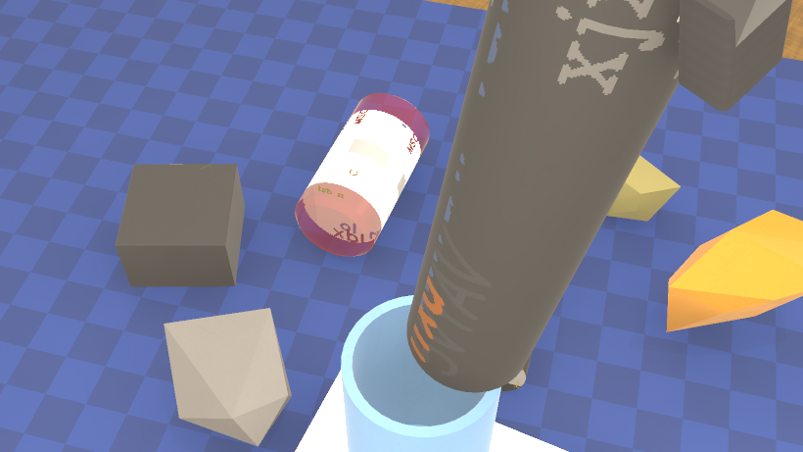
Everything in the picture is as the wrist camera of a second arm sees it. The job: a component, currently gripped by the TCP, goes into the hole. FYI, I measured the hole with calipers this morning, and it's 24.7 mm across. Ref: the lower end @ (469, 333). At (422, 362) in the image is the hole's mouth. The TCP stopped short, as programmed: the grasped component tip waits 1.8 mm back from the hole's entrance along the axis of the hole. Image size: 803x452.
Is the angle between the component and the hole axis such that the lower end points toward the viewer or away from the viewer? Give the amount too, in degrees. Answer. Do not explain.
away, 6 degrees
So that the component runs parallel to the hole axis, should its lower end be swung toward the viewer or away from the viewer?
toward
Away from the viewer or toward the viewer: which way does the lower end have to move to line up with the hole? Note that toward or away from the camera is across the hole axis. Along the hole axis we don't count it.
toward
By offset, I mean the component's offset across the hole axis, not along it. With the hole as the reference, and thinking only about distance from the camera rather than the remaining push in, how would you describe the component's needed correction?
Closer to the camera
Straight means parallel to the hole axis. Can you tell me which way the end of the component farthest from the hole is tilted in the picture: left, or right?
Right
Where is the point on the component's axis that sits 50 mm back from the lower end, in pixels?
(534, 167)
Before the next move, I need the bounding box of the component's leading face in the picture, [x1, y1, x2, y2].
[406, 278, 530, 392]
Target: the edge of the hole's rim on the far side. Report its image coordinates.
(428, 304)
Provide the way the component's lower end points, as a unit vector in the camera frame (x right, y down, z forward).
[-0.10, 0.53, 0.84]
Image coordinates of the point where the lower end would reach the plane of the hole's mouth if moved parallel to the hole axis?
(468, 338)
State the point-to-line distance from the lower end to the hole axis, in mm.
9.6 mm
